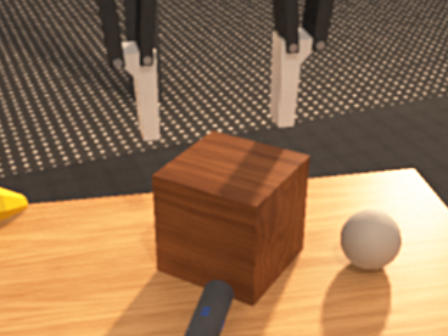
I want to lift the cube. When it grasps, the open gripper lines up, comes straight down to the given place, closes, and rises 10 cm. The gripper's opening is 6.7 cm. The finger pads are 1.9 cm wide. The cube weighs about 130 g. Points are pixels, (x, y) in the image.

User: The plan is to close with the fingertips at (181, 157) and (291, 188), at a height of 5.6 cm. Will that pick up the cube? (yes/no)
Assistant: yes
